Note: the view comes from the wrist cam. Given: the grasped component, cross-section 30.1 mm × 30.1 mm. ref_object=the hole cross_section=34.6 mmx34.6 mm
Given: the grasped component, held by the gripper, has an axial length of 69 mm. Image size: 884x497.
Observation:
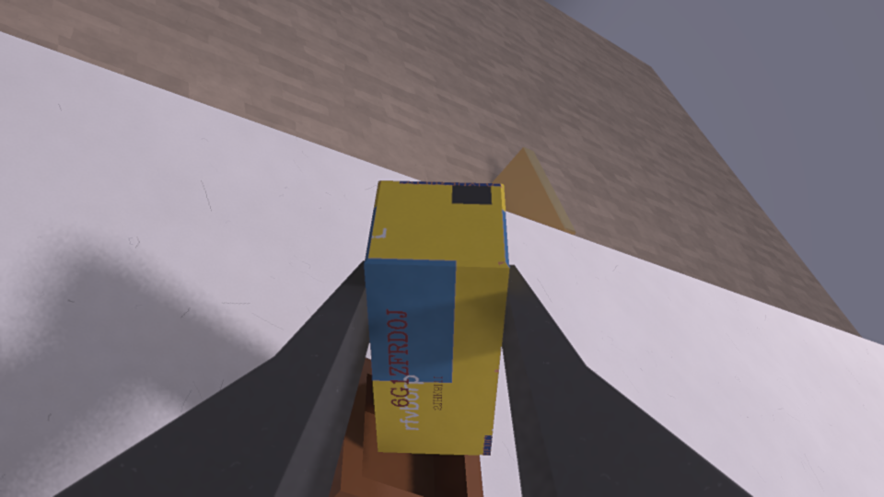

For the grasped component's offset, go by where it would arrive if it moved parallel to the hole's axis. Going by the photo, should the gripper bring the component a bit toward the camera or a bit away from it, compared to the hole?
A bit toward the camera, 2.8 mm.
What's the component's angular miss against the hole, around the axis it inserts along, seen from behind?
4.1 degrees clockwise
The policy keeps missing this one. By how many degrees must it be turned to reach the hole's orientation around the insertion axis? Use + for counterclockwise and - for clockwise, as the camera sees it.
4.1°
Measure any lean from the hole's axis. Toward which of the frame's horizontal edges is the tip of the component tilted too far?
Toward the bottom edge
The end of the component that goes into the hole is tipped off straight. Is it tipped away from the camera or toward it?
away
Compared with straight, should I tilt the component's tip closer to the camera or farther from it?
Closer to the camera.
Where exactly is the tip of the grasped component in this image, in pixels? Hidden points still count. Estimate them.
(436, 409)
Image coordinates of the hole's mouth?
(416, 440)
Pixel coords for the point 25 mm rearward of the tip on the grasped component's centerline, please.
(437, 350)
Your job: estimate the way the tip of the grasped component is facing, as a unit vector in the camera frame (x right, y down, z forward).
[-0.01, 0.77, 0.64]
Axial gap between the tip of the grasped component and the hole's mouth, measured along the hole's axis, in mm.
10.7 mm
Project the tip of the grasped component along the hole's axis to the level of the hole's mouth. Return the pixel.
(415, 429)
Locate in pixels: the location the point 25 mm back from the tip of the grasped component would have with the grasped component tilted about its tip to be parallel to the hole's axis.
(489, 360)
